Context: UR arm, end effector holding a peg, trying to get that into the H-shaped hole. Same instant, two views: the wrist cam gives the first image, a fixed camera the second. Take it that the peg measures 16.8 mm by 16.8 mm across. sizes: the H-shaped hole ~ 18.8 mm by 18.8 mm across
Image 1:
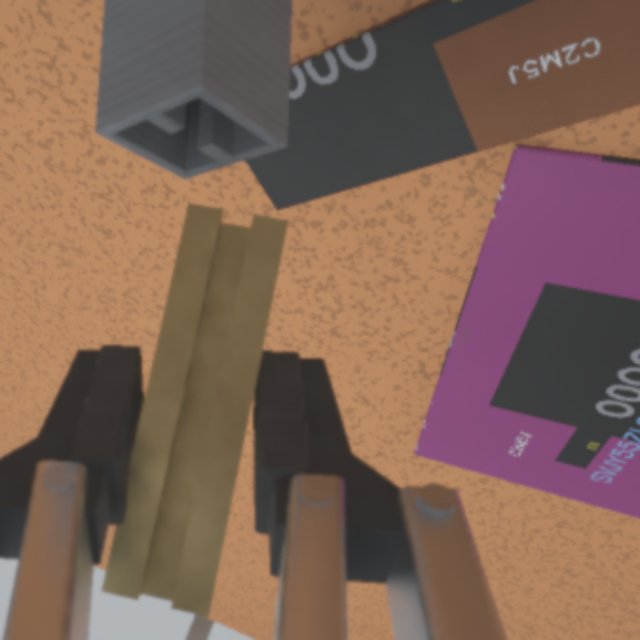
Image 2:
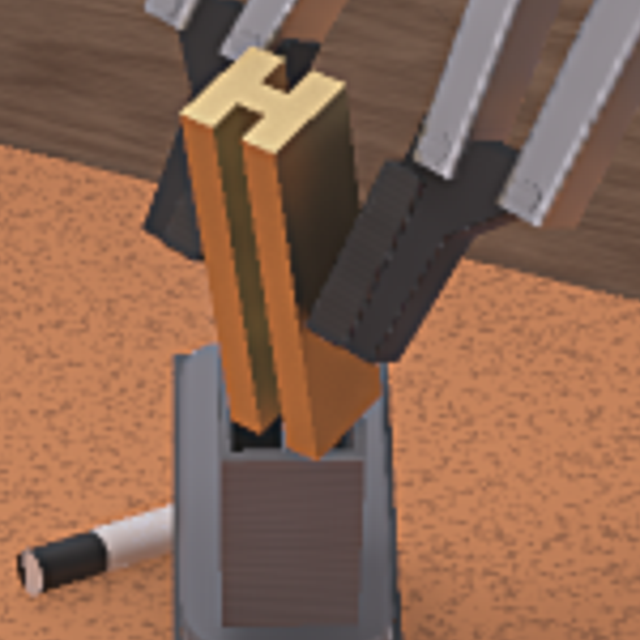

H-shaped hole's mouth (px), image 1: (191, 141)
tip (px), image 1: (236, 230)
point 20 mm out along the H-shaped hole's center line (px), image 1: (185, 255)
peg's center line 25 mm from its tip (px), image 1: (207, 366)
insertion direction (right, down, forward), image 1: [0.05, -0.99, 0.12]
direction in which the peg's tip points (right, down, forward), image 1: [0.21, -0.97, 0.14]
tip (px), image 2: (306, 407)
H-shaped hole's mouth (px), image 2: (290, 401)
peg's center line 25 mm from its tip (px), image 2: (290, 293)
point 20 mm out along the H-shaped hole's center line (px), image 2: (291, 325)
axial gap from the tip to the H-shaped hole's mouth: 13.0 mm
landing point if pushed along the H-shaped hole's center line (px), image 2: (305, 455)
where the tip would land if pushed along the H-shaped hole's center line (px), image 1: (239, 160)
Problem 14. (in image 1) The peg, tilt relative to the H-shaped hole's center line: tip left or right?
right
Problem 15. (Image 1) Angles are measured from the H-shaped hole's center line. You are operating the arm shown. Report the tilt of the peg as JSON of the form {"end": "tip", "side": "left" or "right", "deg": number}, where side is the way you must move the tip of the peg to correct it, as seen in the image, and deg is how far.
{"end": "tip", "side": "left", "deg": 9}
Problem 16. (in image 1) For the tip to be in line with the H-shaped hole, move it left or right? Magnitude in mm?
8.5 mm left
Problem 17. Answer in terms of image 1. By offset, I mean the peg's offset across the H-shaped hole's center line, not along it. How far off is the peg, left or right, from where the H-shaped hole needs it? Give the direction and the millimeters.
8.5 mm right
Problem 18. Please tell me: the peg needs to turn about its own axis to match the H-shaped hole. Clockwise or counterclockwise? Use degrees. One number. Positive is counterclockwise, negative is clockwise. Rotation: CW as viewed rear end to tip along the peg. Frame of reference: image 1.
38
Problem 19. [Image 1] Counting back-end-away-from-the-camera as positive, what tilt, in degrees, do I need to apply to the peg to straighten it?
2 degrees
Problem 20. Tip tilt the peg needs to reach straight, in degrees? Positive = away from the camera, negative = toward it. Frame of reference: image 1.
-2°
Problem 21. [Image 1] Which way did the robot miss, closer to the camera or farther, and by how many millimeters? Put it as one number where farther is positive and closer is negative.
+7.0 mm
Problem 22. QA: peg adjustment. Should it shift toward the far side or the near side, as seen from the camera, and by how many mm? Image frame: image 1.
Near side, 7.0 mm
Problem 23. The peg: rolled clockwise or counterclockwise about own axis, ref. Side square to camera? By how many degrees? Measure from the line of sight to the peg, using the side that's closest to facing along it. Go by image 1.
3° counterclockwise
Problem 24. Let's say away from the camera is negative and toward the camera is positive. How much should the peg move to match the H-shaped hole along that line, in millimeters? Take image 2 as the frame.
-10.7 mm
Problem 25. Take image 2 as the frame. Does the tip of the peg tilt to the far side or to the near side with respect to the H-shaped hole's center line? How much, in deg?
7° to the near side
